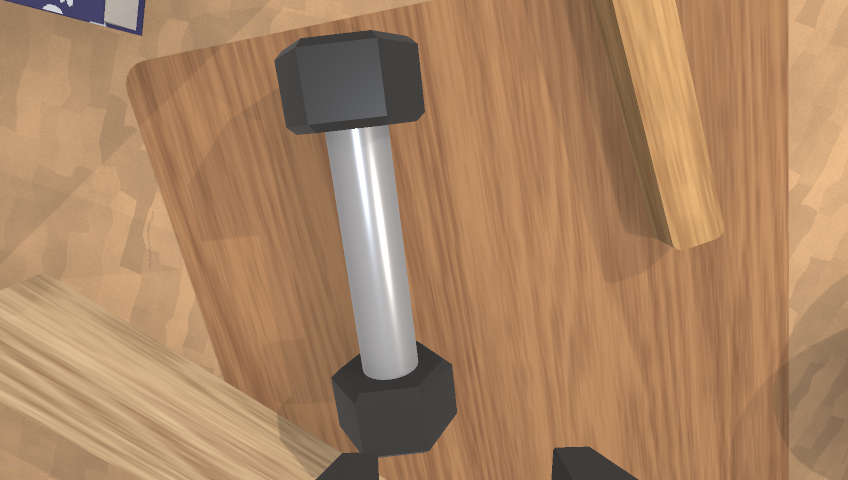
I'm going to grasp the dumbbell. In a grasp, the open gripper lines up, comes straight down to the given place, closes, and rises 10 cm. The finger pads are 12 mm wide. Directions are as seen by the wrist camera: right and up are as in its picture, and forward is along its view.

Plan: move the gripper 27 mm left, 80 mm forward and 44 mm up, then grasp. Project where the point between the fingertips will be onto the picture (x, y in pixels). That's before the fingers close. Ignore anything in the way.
(377, 257)

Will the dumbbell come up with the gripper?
No.
